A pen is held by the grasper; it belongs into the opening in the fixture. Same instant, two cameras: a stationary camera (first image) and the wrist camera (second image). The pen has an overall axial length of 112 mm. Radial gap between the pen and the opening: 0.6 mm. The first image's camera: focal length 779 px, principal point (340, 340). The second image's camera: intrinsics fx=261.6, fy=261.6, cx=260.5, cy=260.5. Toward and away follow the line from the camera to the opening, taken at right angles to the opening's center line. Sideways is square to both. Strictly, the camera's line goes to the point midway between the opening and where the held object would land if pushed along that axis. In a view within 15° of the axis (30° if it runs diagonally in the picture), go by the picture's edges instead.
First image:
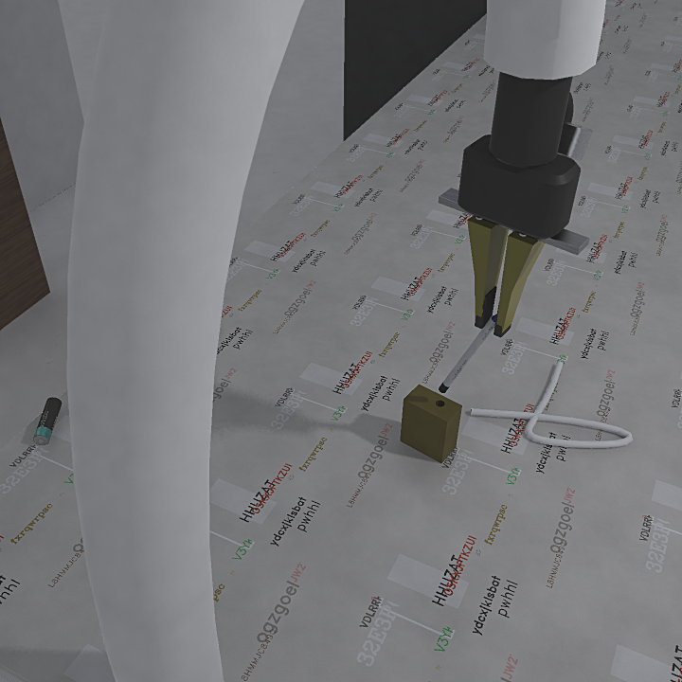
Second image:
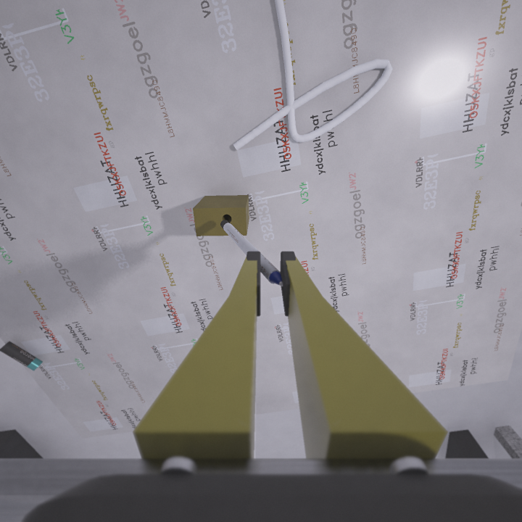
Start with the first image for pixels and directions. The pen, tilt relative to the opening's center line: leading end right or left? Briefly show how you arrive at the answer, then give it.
Leading end at (441, 390)
50 mm back along its center line: (466, 357)
If it were straight, that would be at (447, 346)
The difference has a component of 20.2 px right
At about 1.22 px/mm, that's 20.2 / 1.22 = 16.6 mm
Its rear end leans asin(16.6 / 50) = 19° that way, so its leading end points left
Answer: left
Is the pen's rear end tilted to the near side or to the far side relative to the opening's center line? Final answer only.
near side
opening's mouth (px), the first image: (440, 403)
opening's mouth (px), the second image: (226, 219)
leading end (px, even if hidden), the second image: (224, 223)
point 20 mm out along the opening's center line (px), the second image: (224, 225)
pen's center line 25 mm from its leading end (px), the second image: (232, 232)
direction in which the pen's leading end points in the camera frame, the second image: [-0.36, -0.37, 0.86]
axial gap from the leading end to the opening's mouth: 15.6 mm
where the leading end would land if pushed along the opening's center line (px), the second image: (226, 218)
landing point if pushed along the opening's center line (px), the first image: (440, 403)
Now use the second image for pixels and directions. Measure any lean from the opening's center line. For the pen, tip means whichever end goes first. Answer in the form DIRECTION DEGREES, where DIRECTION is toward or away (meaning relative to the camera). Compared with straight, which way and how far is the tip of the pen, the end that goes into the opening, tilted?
away 11
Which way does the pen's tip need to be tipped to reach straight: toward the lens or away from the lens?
Toward the lens, by 11°.
